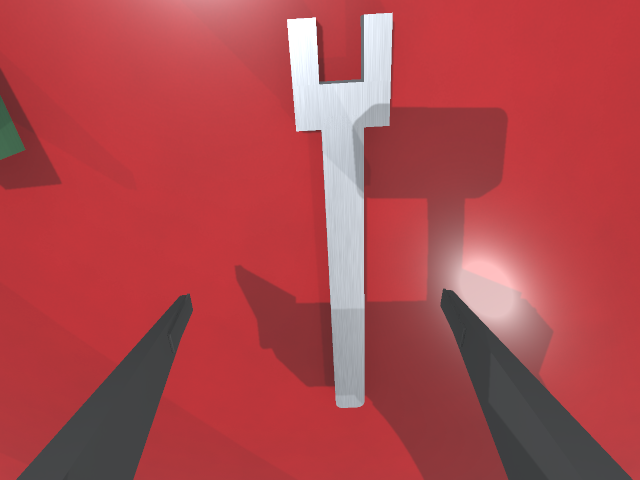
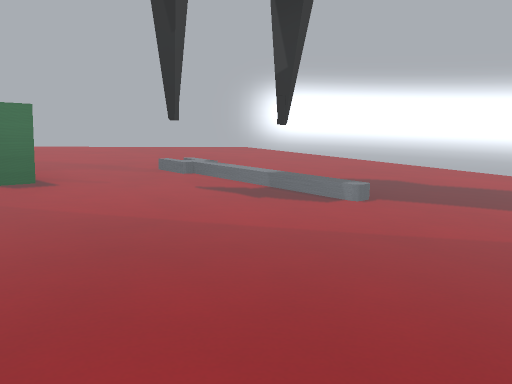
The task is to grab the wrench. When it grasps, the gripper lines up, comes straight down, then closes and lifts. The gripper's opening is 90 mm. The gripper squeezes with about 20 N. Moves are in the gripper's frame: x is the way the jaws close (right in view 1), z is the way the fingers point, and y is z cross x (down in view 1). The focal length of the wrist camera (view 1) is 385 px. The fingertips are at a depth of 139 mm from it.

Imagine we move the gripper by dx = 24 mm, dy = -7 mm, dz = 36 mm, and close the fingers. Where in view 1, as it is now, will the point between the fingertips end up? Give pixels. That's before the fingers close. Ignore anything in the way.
(370, 236)

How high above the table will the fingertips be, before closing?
5 mm

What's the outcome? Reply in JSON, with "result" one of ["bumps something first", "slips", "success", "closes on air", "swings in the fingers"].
{"result": "success"}
